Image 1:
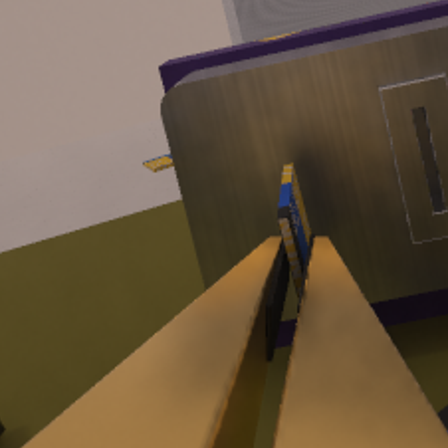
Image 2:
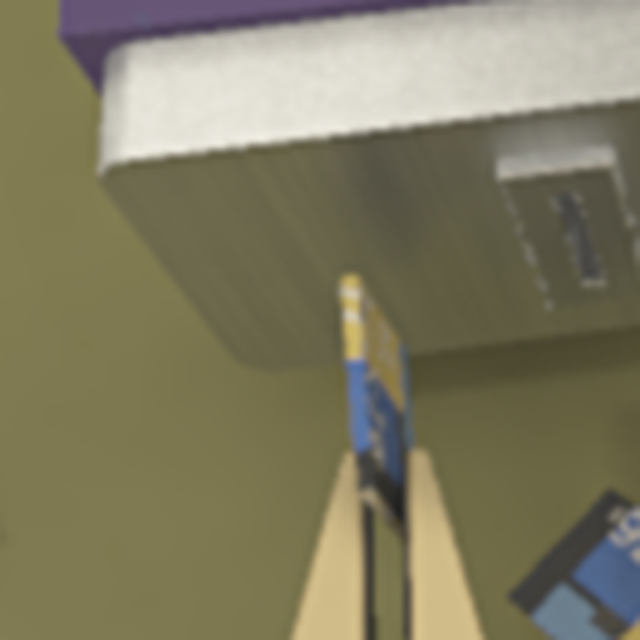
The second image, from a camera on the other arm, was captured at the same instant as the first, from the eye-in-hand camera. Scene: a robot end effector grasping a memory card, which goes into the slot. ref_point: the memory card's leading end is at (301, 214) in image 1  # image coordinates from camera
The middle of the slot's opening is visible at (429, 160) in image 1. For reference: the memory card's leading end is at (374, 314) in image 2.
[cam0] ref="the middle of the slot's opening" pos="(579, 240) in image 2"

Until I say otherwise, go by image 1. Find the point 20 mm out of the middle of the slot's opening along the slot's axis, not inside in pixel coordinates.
(437, 188)
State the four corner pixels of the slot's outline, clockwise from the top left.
(411, 109), (424, 107), (446, 211), (434, 213)
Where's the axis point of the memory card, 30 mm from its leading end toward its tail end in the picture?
(298, 273)
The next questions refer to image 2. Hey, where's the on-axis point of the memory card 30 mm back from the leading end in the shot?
(390, 507)
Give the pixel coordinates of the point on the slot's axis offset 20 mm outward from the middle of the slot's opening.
(588, 364)
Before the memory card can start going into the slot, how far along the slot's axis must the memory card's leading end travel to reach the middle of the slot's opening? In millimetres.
5.2 mm
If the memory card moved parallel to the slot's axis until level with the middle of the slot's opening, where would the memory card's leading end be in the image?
(374, 283)
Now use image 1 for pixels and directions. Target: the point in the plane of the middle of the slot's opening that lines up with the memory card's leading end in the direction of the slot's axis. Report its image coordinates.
(303, 206)
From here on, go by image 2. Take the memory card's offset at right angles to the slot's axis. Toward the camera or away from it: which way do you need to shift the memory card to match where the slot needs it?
Toward
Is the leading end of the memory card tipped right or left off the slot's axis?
left
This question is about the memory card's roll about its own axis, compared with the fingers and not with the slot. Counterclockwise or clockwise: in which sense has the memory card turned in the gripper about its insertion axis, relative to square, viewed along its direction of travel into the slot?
Counterclockwise
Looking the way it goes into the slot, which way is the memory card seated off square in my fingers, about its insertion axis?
Counterclockwise
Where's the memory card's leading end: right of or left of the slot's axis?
left
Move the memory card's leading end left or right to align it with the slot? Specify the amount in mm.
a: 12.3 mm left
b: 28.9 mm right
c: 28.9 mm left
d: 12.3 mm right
b
